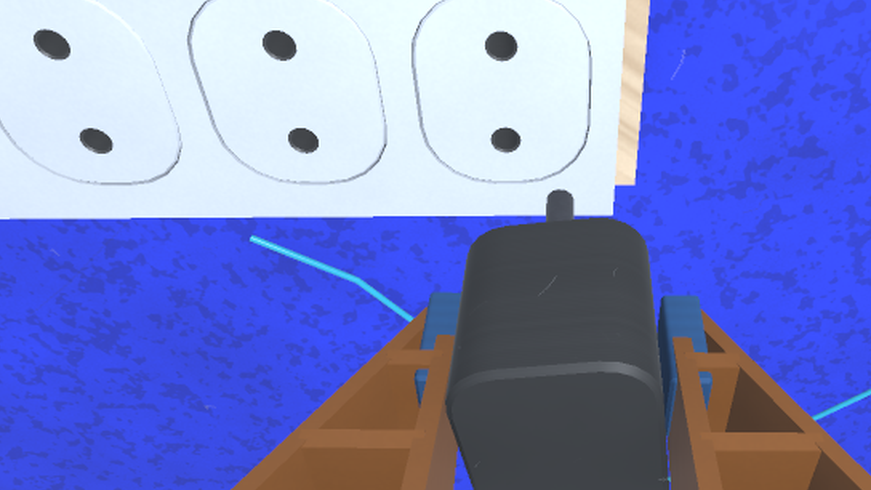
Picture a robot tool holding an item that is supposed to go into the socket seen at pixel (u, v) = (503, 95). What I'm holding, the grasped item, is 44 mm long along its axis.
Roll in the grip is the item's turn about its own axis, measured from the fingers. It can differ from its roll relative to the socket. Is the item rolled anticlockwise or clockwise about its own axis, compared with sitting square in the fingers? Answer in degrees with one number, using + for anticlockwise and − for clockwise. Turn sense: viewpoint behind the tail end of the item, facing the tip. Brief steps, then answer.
Across its tip, its midline runs from (554, 245) to (579, 242)
Square in the fingers, that would run from (554, 243) to (579, 244)
So it's rolled about 7° anticlockwise
=> 7

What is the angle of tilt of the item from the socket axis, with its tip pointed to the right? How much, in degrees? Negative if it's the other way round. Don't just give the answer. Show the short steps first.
Tip at (567, 244)
30 mm back along its center line: (566, 380)
If it were straight, that would be at (572, 382)
The difference has a component of 7.0 px to the left
At about 7.08 px/mm, that's 7.0 / 7.08 = 1.0 mm
Its tail end leans asin(1.0 / 30) = 2° that way, so its tip points to the right
=> 2

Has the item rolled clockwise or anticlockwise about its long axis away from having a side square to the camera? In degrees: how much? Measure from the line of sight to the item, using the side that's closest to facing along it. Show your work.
Across its tip, its midline runs from (554, 245) to (579, 242)
Square to the camera, that would run from (554, 243) to (579, 244)
So it's rolled about 7° anticlockwise
=> 7° anticlockwise

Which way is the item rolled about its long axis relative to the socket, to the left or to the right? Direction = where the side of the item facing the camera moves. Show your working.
Across its tip, its midline runs from (554, 245) to (579, 242)
Matched to the socket, that would run from (554, 243) to (579, 244)
So it's rolled about 7° to the left
=> Left

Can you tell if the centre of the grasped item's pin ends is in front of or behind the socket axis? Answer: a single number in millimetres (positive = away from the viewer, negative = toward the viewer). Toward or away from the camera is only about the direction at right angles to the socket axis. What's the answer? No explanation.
12.6

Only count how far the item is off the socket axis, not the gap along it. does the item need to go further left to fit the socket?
yes

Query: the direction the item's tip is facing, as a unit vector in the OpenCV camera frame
[-0.01, -0.68, 0.74]

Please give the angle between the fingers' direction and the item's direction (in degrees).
0

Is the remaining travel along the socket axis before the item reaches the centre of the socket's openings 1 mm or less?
No

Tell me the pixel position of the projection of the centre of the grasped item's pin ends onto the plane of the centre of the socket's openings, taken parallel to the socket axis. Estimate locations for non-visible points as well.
(563, 155)

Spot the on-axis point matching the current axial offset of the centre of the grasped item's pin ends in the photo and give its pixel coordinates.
(498, 182)

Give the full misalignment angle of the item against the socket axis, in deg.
2

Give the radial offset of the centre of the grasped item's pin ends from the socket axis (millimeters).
16.8
